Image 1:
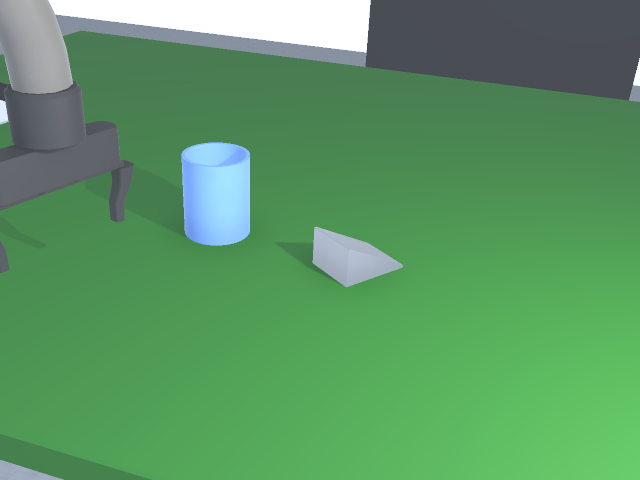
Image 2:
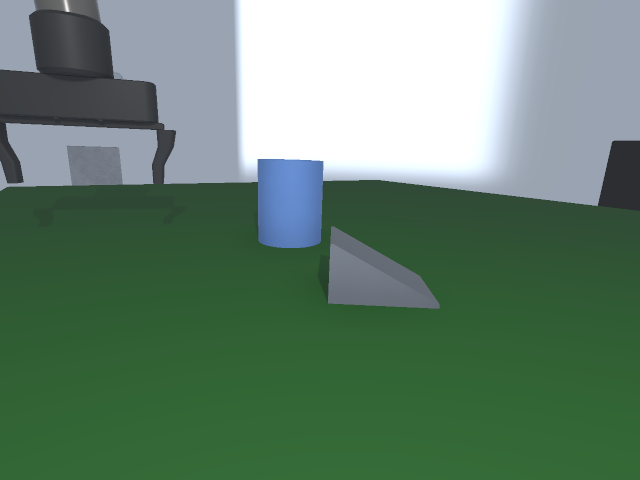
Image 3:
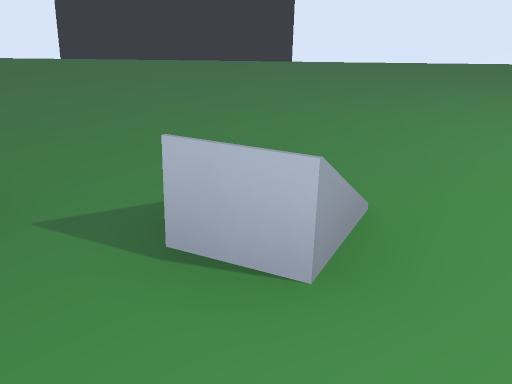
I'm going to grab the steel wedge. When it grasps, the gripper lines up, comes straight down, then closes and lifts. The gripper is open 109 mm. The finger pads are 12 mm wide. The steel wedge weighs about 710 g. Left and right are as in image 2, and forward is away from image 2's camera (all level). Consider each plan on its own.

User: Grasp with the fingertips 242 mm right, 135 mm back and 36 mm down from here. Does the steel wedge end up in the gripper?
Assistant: No.

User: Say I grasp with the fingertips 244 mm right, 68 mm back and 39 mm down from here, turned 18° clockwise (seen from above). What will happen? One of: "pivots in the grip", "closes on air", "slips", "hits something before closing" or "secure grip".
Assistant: slips

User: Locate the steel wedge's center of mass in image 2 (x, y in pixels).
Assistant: (365, 271)

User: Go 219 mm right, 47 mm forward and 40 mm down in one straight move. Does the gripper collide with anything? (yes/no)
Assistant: yes

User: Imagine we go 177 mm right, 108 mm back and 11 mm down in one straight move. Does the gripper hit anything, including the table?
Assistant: No.
